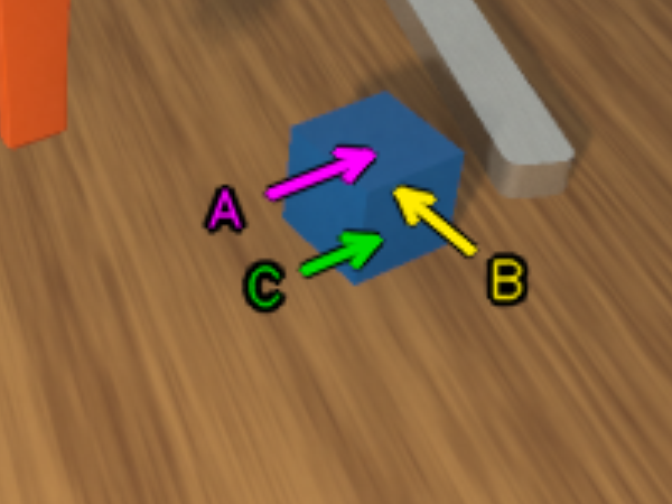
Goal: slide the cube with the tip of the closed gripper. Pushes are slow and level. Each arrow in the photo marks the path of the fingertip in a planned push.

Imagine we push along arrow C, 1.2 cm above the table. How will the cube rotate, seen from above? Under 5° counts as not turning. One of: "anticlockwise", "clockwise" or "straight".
anticlockwise
